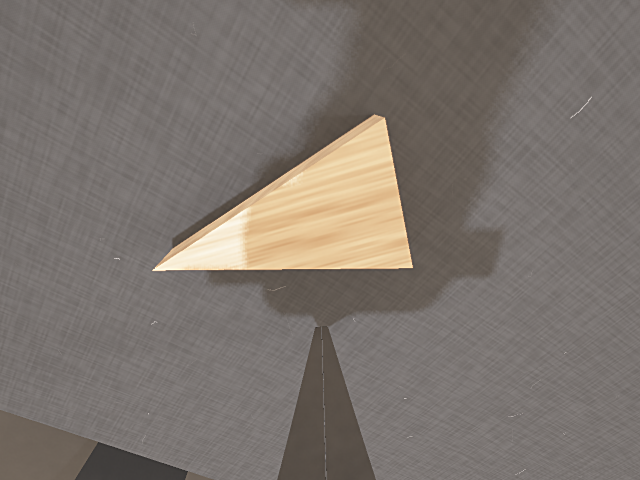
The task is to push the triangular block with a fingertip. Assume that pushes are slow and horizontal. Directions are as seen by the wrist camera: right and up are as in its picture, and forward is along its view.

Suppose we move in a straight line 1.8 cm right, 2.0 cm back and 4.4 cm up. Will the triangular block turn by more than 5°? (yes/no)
yes
